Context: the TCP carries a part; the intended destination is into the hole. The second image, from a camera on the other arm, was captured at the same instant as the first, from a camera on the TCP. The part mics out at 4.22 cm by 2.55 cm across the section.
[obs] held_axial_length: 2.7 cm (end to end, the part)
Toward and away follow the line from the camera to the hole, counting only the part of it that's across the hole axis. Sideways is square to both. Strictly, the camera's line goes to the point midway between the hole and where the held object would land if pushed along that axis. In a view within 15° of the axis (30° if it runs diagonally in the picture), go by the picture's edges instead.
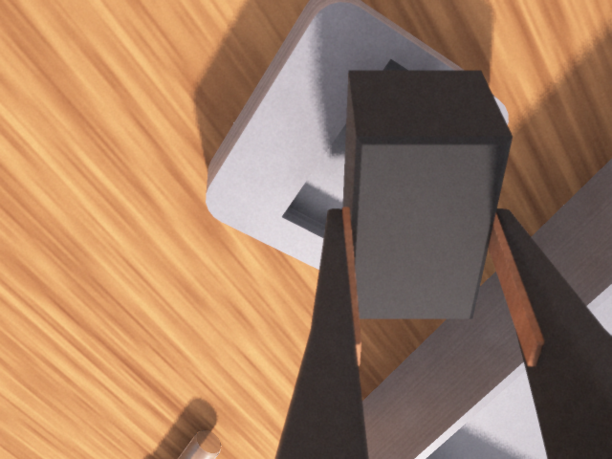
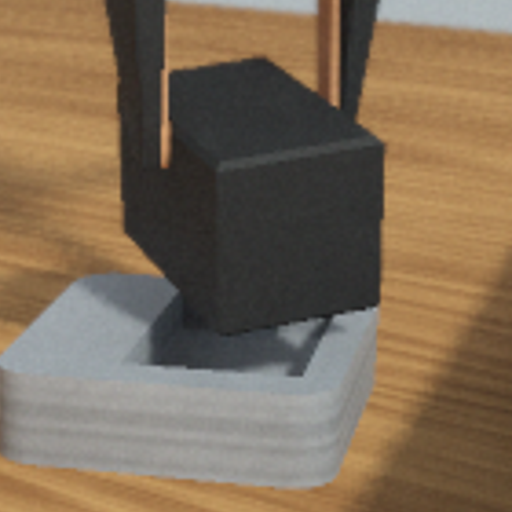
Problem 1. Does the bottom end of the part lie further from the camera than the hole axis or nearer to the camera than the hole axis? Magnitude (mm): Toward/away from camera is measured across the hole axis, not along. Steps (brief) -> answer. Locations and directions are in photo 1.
Photo 1: leading end at (404, 160), hole at (381, 170)
Photo 2: leading end at (245, 271), hole at (238, 327)
Let g be the gap along the axis, d the offset away from photo 1's camera, and s the offset to the right in photo 1
s ≈ 5.3 mm
In photo 1 it looks 0.1 mm out along the axis: 0.47 g + 0.88 d - 0.03 s = 0.1
In photo 2 it looks 8.8 mm out along the axis: 0.96 g - 0.19 d + 0.22 s = 8.8
Solving: g = 7.2 mm, d = -3.6 mm
Final answer: 3.6 mm nearer
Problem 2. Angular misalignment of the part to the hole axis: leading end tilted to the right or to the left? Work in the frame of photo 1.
right
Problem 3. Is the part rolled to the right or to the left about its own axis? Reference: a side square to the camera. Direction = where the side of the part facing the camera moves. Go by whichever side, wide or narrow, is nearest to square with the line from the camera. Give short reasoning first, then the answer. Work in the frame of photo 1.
Across its leading end, its midline runs from (348, 160) to (459, 160)
Square to the camera, that would run from (350, 173) to (459, 148)
So it's rolled about 15° to the right
Final answer: right
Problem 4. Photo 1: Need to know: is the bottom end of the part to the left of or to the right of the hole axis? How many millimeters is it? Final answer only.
5.3 mm right
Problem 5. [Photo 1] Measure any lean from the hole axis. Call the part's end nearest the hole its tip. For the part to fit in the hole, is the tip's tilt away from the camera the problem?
No
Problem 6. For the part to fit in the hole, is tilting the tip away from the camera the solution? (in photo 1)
Yes
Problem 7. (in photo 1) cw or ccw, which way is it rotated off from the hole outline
ccw
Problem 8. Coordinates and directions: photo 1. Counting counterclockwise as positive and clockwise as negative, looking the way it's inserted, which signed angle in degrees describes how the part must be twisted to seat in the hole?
-33°
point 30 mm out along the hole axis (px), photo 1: (411, 238)
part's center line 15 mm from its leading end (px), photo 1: (413, 201)
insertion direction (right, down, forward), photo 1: [-0.09, -0.50, 0.86]
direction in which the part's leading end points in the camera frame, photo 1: [0.00, -0.62, 0.79]
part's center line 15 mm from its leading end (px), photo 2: (244, 180)
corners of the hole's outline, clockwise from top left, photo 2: (183, 285), (344, 295), (301, 377), (119, 363)
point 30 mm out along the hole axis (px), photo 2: (242, 134)
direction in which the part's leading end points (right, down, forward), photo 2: [0.06, 0.87, 0.48]
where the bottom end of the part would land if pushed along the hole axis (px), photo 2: (244, 316)
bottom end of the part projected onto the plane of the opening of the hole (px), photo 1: (397, 147)
